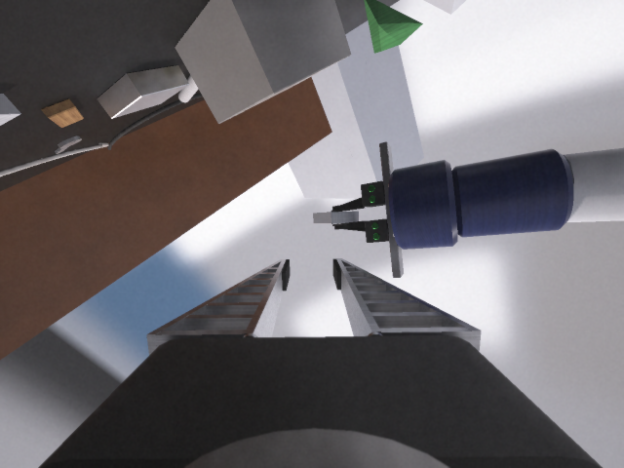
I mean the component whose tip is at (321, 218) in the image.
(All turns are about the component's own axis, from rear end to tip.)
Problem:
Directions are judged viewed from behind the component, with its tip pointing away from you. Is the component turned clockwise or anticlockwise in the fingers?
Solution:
anticlockwise
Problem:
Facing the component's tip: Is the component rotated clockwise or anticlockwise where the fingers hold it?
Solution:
clockwise
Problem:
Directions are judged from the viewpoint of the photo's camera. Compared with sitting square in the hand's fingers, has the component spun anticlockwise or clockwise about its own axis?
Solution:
clockwise
